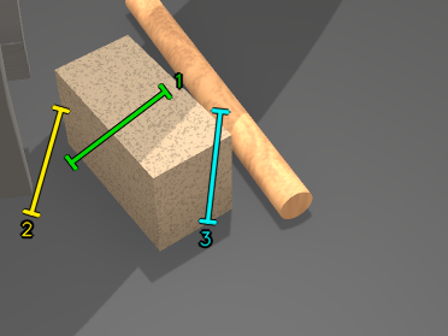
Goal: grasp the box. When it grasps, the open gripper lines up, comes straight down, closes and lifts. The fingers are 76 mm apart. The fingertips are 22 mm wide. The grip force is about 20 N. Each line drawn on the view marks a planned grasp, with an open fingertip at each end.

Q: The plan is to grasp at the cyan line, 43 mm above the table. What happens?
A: It slips out as the fingers close.
